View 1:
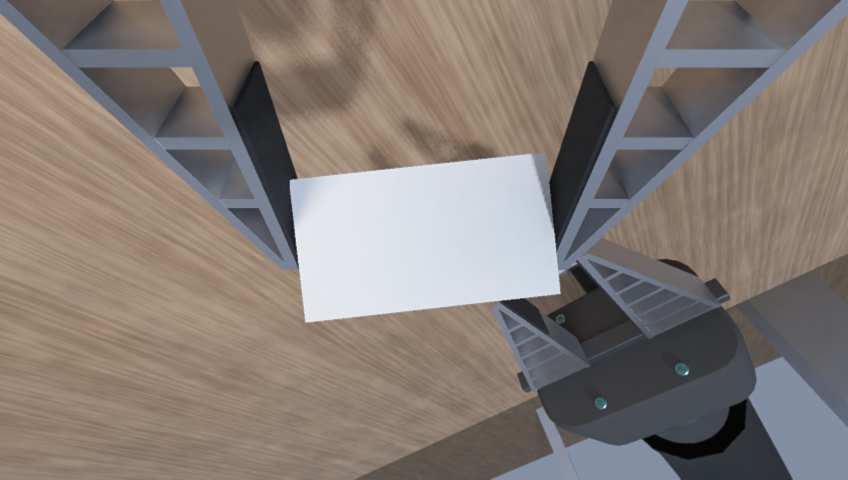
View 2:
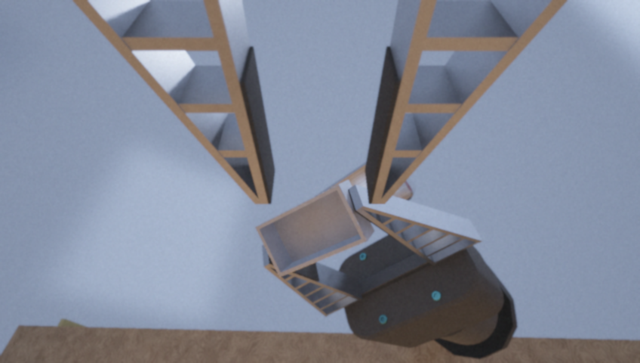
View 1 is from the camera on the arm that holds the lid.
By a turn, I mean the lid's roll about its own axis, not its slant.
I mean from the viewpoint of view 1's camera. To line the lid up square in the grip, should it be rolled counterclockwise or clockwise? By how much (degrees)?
Clockwise, 6°
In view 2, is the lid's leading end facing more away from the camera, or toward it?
Toward
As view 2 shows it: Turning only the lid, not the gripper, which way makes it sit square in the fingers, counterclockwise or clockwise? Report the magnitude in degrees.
Counterclockwise, 6°
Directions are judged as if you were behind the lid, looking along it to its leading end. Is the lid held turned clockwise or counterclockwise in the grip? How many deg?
Counterclockwise, 6°
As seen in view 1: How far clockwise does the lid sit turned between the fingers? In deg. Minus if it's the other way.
-6
